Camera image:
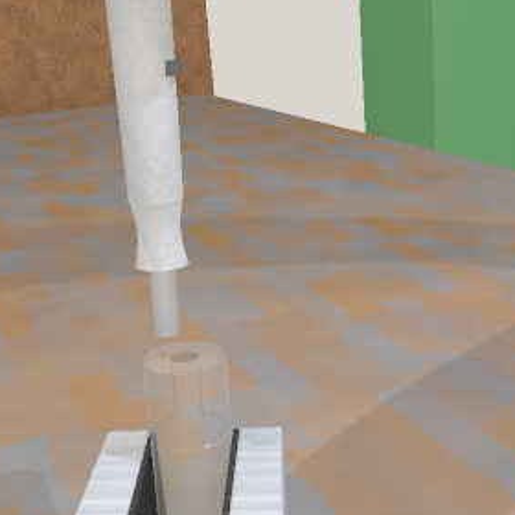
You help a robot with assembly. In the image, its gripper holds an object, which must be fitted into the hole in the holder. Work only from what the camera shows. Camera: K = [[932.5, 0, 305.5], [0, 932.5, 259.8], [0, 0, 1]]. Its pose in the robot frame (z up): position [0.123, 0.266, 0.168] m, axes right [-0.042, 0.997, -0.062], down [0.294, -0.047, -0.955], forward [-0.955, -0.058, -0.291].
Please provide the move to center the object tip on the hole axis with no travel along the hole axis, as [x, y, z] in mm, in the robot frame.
[0.0, 2.2, -0.1]
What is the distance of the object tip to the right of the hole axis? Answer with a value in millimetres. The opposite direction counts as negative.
-2
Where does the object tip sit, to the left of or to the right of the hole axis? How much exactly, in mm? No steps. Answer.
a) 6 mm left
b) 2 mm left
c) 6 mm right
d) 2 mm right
b
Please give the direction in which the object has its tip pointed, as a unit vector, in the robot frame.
[0.00, -0.02, -1.00]
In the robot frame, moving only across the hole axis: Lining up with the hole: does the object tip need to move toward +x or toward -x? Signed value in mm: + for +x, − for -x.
0
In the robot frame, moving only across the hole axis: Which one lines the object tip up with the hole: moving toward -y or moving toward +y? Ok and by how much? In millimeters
+y, 2 mm
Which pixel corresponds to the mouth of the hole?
(184, 357)
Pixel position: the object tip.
(168, 332)
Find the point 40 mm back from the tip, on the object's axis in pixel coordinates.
(143, 63)
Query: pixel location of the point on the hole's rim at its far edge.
(184, 351)
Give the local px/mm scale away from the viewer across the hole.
2.6
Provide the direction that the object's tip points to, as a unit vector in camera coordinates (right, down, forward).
[0.04, 0.95, 0.30]
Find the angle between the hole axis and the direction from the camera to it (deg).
67 degrees
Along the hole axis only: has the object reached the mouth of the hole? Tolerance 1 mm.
No
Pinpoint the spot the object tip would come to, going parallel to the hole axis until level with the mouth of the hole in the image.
(170, 357)
